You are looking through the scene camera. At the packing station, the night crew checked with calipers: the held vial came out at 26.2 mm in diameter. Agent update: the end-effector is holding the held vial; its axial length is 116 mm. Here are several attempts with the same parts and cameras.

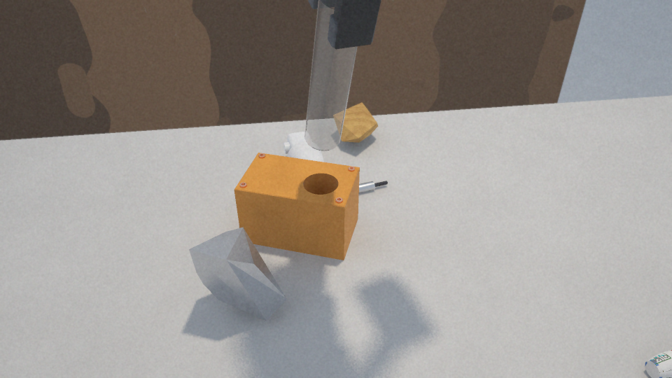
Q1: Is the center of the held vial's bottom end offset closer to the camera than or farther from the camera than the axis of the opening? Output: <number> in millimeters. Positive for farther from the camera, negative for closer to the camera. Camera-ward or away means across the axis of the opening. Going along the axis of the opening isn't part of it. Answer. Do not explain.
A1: +0.2
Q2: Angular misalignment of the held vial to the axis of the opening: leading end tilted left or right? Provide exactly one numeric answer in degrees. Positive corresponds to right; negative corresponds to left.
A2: -6
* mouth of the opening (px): (320, 183)
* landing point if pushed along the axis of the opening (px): (323, 183)
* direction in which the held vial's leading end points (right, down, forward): [-0.11, 0.60, 0.80]

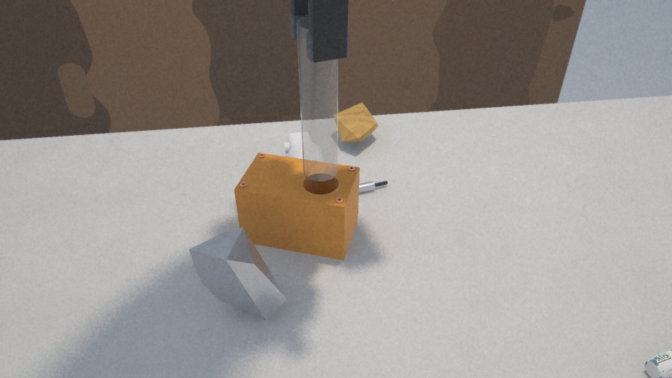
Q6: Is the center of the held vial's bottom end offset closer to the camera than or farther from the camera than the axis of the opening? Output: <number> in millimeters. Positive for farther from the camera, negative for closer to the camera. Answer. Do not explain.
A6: 0.0
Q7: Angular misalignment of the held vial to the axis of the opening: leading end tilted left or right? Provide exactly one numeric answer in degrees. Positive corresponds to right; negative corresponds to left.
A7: 0
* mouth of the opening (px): (320, 183)
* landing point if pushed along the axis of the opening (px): (320, 183)
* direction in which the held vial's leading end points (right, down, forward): [0.00, 0.79, 0.61]
